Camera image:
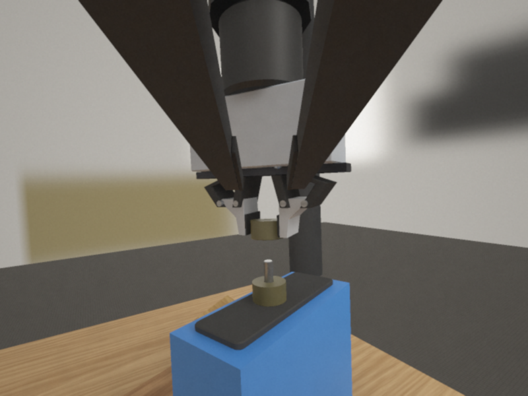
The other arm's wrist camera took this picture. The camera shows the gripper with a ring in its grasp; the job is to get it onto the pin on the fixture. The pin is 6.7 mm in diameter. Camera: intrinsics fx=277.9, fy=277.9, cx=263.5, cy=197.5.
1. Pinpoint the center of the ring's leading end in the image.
[267, 237]
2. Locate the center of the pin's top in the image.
[268, 260]
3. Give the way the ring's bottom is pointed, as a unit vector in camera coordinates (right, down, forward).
[0.03, 1.00, 0.00]
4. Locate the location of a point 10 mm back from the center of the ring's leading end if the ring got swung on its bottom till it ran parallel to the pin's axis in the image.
[267, 224]
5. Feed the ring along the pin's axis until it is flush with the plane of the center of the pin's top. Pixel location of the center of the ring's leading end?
[268, 258]
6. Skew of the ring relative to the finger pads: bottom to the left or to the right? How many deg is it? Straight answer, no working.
right, 1°
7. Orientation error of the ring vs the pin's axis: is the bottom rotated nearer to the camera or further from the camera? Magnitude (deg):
nearer, 3°
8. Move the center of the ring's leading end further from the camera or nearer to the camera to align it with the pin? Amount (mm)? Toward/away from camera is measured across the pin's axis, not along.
Can't tell exactly from this view: probably between 17.0 mm nearer and 5.0 mm nearer. A closer look or another angle would help.
